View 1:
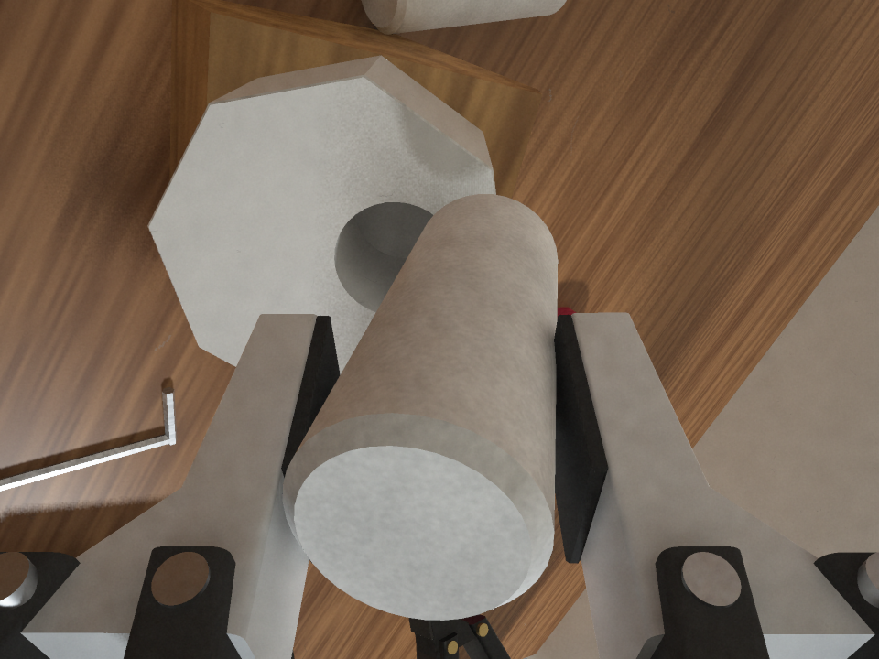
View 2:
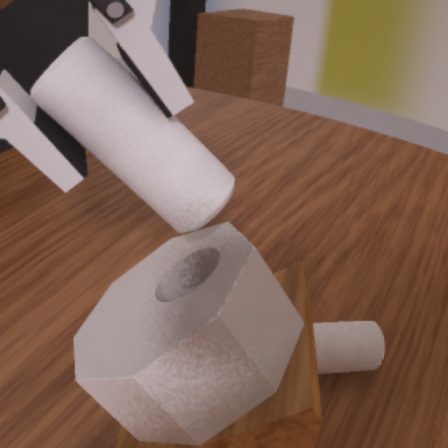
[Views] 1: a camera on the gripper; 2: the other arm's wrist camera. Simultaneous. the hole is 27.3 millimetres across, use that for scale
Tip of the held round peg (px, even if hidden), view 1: (487, 258)
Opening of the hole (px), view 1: (396, 262)
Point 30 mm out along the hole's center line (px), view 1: (384, 330)
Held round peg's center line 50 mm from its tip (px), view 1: (444, 414)
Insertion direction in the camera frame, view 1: [0.01, -0.49, 0.87]
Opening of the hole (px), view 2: (186, 274)
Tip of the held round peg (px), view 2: (208, 206)
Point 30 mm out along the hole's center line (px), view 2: (135, 207)
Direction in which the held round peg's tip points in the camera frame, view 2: [0.68, 0.57, 0.46]
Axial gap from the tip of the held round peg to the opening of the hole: 13.9 mm
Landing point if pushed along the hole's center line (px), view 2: (229, 237)
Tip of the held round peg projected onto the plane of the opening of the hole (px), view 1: (482, 233)
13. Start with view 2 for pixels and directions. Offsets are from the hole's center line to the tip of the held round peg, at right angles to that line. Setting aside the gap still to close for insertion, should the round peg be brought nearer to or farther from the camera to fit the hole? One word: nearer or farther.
nearer
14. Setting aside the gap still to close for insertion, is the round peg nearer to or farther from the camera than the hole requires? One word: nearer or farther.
farther
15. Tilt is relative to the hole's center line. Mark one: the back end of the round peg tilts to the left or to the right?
left
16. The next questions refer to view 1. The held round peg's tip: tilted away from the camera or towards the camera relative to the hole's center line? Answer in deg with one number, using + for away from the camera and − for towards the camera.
0
